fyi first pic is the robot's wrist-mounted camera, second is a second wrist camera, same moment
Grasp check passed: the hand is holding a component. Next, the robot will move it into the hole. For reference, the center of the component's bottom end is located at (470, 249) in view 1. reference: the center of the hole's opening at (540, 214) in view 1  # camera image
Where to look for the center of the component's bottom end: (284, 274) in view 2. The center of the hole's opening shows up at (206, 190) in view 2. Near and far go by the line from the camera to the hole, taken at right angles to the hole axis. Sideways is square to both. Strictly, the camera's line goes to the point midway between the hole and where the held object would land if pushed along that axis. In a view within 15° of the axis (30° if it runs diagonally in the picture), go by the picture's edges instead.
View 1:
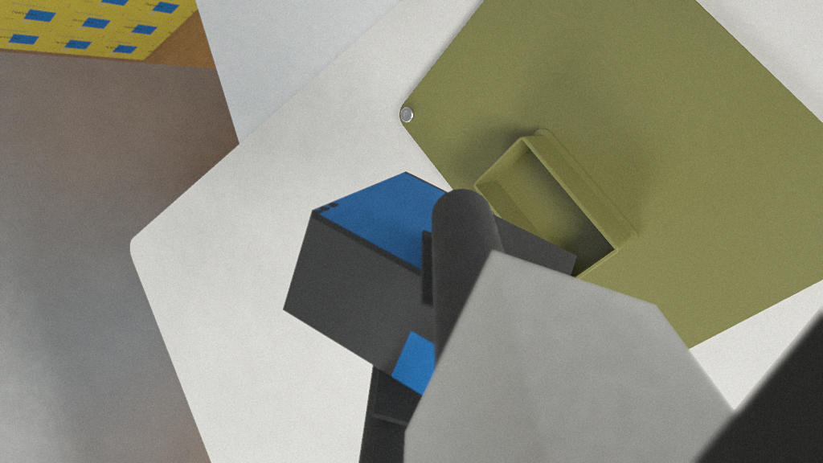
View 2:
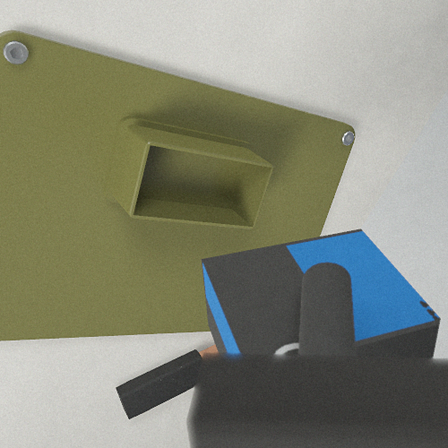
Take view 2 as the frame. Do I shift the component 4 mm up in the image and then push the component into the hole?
No. Swing the component's rear end 10.7° up in the image and 6.4° away from the camera, pivoting on its leading end. Twist it 22.3° clockwise, as seen from its rear end. Then make that move, and push it straight in.
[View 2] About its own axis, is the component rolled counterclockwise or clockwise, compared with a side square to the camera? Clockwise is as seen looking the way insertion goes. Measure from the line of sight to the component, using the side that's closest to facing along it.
clockwise
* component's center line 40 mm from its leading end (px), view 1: (404, 320)
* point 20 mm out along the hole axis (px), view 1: (515, 225)
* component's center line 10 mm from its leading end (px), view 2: (297, 296)
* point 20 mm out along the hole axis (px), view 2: (233, 213)
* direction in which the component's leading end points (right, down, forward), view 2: [-0.38, -0.53, 0.76]
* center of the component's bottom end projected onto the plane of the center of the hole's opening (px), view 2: (199, 198)
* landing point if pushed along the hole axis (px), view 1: (551, 213)
